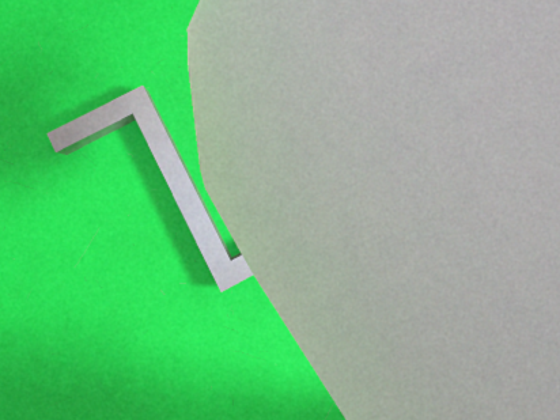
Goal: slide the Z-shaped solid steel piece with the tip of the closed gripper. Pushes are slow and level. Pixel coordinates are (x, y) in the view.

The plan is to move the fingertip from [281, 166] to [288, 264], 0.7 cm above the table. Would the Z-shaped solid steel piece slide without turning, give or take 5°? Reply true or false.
false
